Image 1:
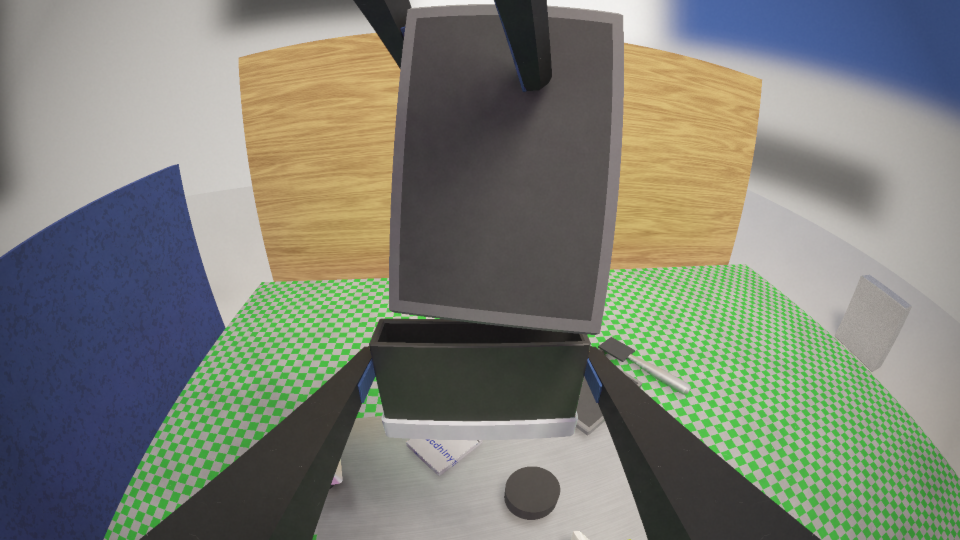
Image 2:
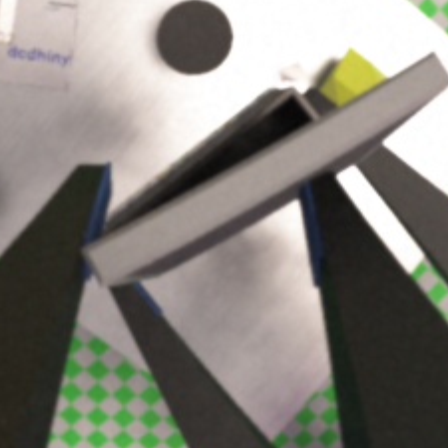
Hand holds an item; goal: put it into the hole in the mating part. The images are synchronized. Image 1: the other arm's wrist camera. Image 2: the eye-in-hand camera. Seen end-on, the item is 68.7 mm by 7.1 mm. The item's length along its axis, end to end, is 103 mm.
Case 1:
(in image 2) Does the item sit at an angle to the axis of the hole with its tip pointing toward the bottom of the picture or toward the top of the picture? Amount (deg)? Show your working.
Tip at (252, 212)
50 mm back along its center line: (260, 197)
If it were straight, that would be at (278, 241)
The difference has a component of 43.9 px toward the top of the picture
At about 4.23 px/mm, that's 43.9 / 4.23 = 10.4 mm
Its back end leans asin(10.4 / 50) = 12° that way, so its tip points toward the bottom of the picture
Answer: Down, 12°
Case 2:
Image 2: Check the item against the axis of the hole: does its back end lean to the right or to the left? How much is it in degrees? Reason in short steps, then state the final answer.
Tip at (252, 212)
50 mm back along its center line: (260, 197)
If it were straight, that would be at (278, 241)
The difference has a component of 17.2 px to the left
At about 4.26 px/mm, that's 17.2 / 4.26 = 4.0 mm
Its back end leans asin(4.0 / 50) = 5° that way, so its tip points to the right
Answer: Left, 5°
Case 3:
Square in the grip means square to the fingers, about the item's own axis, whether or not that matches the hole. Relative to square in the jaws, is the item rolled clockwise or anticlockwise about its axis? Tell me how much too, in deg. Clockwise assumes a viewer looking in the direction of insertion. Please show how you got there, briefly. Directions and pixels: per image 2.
Across its tip, its midline runs from (248, 205) to (256, 219)
Square in the fingers, that would run from (252, 204) to (252, 220)
So it's rolled about 31° anticlockwise
Answer: Anticlockwise, 31°
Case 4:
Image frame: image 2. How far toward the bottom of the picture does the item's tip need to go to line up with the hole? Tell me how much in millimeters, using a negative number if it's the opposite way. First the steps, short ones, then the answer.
Tip at (252, 212), hole at (213, 185)
Gap along the axis ≈ 12.0 mm
Pushed straight in, it lands at (247, 207)
Its miss has a component of 22.1 px toward the bottom of the picture
Scale that way ≈ 3.14 px/mm
Offset = 22.1 / 3.14 = 7.0 mm
Answer: -7.0
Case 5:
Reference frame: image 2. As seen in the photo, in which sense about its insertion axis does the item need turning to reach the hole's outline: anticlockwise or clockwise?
anticlockwise
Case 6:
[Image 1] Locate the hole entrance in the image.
(480, 331)
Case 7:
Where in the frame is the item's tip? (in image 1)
(492, 322)
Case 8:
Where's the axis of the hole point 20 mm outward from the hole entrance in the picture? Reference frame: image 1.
(480, 283)
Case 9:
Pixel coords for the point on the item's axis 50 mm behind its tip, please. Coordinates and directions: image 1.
(504, 164)
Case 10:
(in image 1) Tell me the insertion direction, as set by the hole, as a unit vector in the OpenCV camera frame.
[0.00, 0.91, 0.42]
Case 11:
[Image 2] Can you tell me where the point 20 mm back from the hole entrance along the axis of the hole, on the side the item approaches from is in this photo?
(218, 192)
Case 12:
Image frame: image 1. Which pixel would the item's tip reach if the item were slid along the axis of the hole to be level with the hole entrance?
(492, 351)
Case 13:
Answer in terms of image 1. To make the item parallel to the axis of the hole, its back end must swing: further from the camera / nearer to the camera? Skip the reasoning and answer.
Nearer
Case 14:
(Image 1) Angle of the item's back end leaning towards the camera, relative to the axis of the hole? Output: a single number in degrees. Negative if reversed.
-12
